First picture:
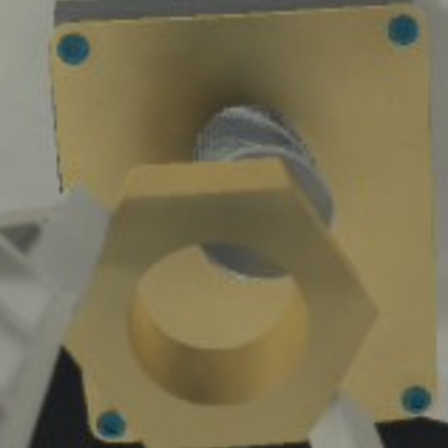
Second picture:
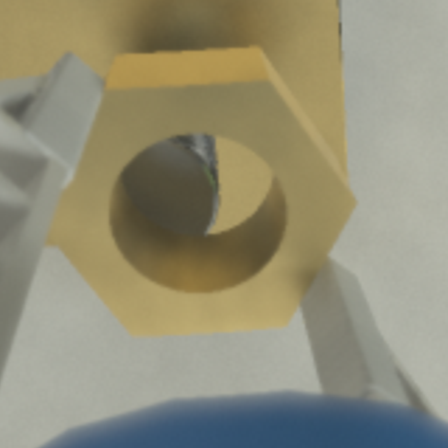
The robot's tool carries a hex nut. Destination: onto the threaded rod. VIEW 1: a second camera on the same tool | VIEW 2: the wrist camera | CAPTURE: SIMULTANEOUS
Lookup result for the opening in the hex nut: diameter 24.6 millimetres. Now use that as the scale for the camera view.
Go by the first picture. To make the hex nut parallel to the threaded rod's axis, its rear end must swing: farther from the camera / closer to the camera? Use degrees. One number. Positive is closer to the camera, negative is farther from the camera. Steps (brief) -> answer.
If it were straight, the hex nut would be seen about 19° from end-on
It's seen about 19° from end-on
Its rear end leans 19 - 19 = 0°
Final answer: 0

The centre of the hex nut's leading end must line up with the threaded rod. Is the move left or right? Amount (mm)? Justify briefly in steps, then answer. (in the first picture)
Leading end at (214, 279), threaded rod at (263, 216)
Gap along the axis ≈ 5.9 mm
Pushed straight on, it lands at (214, 267)
Its miss has a component of 55.8 px left
Scale that way ≈ 6.17 px/mm
Offset = 55.8 / 6.17 = 9.0 mm
Final answer: Right, 9.0 mm

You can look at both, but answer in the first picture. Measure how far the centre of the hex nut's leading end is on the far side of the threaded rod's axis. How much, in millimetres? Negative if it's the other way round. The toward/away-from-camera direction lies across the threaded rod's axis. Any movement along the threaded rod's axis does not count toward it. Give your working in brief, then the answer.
The first picture: leading end at (214, 279), threaded rod at (263, 216)
The second picture: leading end at (196, 166), threaded rod at (149, 201)
Let g be the gap along the axis, d the offset away from the first picture's camera, and s the offset to the right in the first picture
s ≈ -9.0 mm
In the first picture it looks 8.0 mm out along the axis: 0.27 g + 0.96 d + 0.11 s = 8.0
In the second picture it looks -6.7 mm out along the axis: 0.39 g - 0.89 d + 0.24 s = -6.7
Solving: g = 5.9 mm, d = 7.7 mm
Final answer: 7.7
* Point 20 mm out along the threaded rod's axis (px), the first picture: (272, 252)
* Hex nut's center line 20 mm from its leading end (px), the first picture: (217, 326)
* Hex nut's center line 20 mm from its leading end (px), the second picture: (197, 215)
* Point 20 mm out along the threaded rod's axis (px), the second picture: (144, 252)
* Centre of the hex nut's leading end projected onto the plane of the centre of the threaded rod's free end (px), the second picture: (196, 153)
